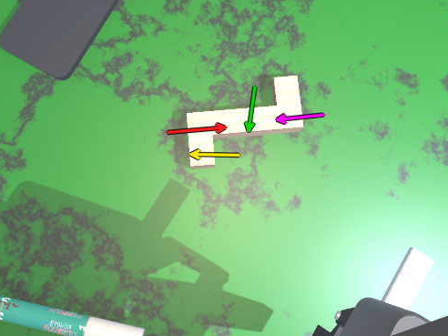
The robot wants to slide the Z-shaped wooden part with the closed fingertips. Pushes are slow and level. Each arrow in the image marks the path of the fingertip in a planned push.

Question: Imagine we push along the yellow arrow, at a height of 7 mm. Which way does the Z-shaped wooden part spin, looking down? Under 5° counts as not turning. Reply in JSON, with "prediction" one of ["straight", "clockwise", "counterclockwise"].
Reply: {"prediction": "clockwise"}
